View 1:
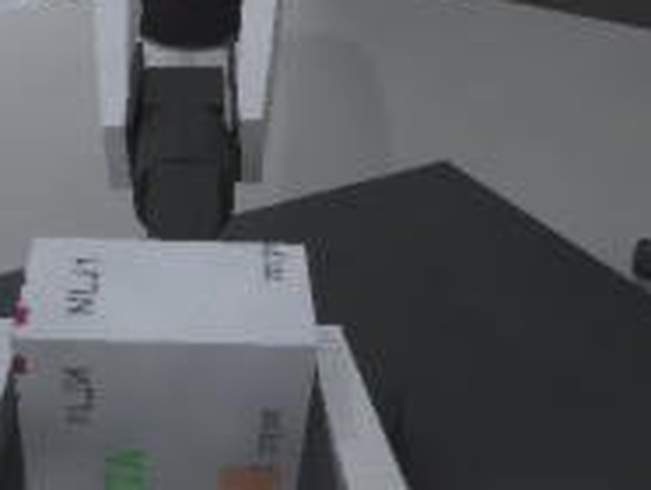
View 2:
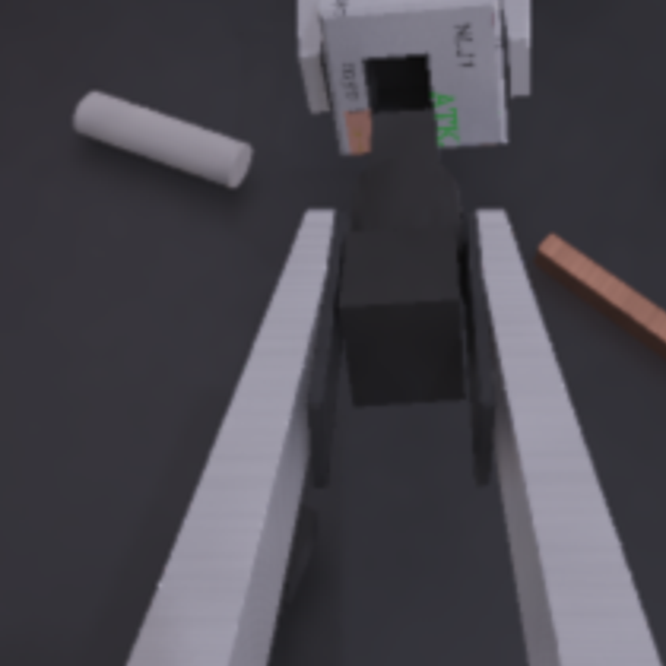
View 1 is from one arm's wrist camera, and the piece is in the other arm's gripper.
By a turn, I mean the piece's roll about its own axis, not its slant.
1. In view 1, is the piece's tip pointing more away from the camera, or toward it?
toward

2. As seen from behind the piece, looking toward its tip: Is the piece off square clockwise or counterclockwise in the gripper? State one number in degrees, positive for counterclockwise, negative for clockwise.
4

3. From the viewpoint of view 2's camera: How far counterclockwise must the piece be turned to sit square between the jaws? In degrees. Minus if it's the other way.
-4

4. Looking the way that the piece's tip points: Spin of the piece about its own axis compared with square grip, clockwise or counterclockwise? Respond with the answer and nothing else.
counterclockwise

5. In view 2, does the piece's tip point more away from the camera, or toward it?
away
